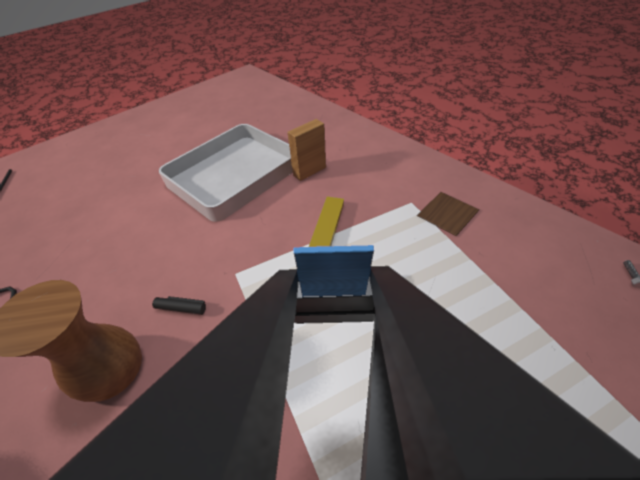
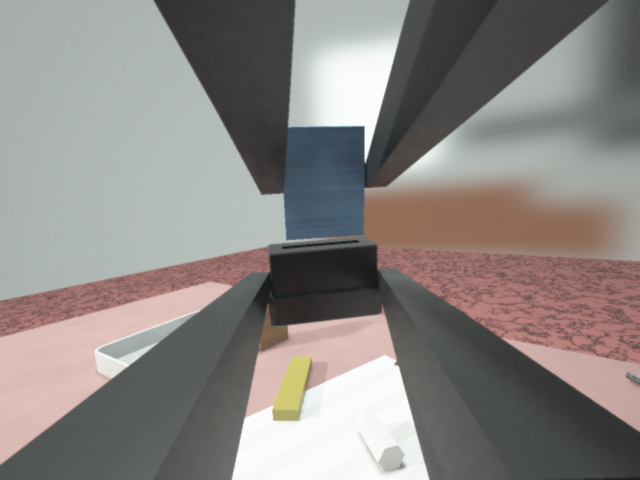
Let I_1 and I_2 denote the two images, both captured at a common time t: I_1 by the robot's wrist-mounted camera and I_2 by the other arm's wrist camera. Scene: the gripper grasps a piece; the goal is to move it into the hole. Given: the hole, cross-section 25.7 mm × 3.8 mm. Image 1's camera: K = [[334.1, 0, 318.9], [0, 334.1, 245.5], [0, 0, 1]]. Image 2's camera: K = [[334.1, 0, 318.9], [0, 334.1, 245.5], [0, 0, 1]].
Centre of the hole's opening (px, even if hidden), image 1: (332, 282)
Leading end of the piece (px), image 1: (333, 293)
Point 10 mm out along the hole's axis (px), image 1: (332, 270)
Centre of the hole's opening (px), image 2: (321, 244)
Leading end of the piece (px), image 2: (325, 237)
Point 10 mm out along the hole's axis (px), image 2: (319, 214)
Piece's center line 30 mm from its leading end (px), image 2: (322, 133)
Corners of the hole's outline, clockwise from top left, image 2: (281, 246), (357, 239), (360, 242), (282, 249)
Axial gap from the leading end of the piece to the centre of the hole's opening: 4.0 mm
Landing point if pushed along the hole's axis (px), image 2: (325, 249)
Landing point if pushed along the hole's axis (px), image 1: (333, 298)

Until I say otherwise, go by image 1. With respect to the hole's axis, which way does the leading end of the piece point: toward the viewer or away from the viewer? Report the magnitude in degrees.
Away, 1 deg

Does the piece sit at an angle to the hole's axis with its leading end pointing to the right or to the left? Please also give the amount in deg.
Left, 1 deg

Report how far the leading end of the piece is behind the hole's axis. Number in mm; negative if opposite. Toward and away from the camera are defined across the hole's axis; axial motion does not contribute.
-6.7

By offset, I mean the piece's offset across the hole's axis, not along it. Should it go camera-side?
No.

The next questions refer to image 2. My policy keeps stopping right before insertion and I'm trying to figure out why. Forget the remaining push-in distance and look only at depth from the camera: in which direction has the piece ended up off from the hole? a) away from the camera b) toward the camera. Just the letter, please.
b

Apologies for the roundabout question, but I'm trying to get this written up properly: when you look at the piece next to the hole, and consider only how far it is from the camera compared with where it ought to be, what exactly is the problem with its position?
It's too close to the camera
